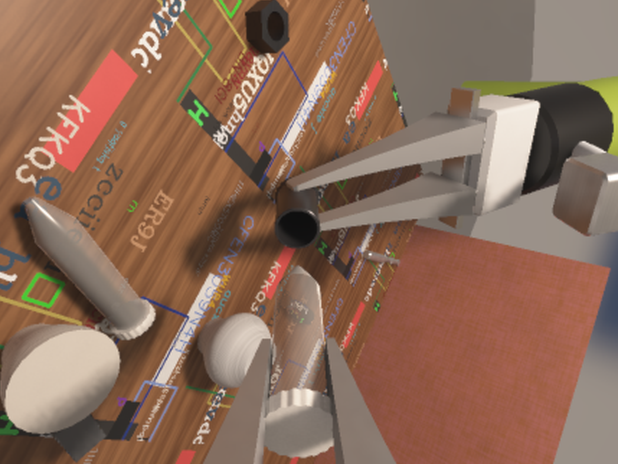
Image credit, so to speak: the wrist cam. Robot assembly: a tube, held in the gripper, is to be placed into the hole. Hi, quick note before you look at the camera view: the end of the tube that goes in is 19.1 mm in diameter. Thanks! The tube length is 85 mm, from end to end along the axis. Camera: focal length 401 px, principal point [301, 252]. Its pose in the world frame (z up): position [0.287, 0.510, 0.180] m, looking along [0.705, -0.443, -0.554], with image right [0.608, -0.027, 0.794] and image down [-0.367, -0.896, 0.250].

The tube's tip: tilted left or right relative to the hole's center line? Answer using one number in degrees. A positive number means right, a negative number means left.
0
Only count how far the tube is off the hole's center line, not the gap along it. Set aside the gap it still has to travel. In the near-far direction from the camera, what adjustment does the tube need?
Move it nearer the camera.
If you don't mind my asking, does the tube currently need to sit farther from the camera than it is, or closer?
closer
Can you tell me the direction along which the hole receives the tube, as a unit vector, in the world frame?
[0.79, 0.07, -0.61]
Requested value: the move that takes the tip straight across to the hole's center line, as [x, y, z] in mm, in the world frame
[-0.5, 9.4, 0.5]
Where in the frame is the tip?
[297, 270]
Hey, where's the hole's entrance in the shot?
[297, 229]
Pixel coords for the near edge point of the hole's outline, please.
[297, 210]
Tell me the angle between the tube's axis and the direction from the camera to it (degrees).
33
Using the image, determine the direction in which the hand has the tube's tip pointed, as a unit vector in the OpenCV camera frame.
[-0.01, -0.51, 0.86]
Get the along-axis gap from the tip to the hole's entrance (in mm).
23.7
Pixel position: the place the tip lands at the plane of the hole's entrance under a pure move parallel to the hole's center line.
[297, 245]
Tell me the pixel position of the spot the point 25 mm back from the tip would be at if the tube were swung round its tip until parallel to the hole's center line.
[298, 303]
